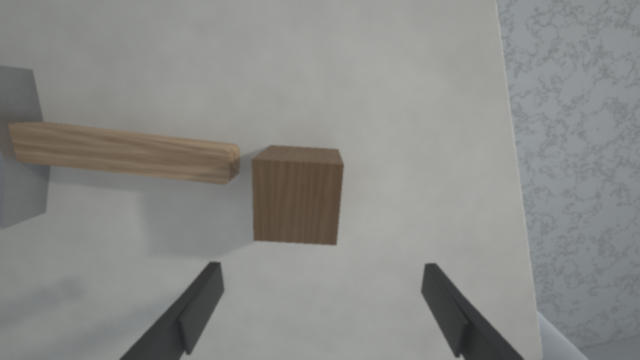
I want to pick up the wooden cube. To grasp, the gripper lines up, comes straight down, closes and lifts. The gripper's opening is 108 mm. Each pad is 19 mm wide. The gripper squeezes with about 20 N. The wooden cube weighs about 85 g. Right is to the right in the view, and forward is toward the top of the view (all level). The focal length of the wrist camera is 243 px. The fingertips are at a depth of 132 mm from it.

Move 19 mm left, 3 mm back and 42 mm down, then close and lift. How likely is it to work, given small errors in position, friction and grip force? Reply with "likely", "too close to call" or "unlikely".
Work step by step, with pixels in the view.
Open fingertips: (220, 240) and (371, 241)
Their height above the table: 33 mm
Way in: clear.
The fingers overlap it by 19 mm from their tips.
They meet a corner or a slope.
That's too steep for friction to hold.
Answer: unlikely
